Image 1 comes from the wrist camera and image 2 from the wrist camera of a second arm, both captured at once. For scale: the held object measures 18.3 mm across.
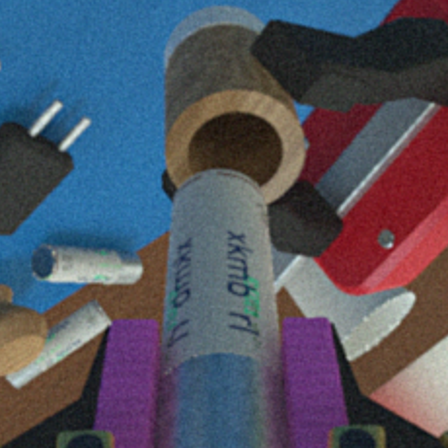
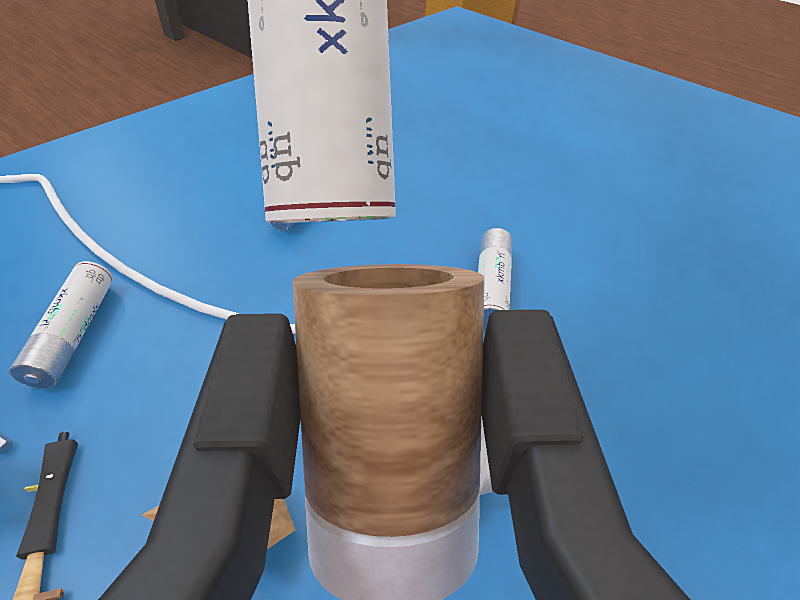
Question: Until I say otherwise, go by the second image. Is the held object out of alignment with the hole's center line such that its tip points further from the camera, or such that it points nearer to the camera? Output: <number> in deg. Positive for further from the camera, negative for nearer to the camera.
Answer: -3
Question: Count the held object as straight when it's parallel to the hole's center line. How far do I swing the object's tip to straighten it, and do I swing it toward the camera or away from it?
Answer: 3°, away from the camera
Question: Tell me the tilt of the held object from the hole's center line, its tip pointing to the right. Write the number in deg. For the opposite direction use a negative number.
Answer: 1
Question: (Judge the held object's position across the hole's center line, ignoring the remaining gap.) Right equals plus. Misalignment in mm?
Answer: -8.0 mm
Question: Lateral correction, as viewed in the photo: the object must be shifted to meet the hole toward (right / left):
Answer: Right
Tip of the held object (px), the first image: [219, 208]
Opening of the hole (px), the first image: [235, 154]
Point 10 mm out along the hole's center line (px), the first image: [239, 182]
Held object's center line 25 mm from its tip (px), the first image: [220, 292]
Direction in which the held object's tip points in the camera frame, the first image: [-0.03, -0.60, 0.80]
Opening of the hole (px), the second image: [388, 276]
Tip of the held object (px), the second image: [332, 221]
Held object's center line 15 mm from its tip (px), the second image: [325, 111]
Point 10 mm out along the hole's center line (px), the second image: [387, 207]
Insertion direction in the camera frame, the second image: [0.01, 0.98, 0.20]
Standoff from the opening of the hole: 8.2 mm
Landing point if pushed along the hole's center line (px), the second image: [334, 278]
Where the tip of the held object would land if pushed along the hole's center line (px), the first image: [216, 185]
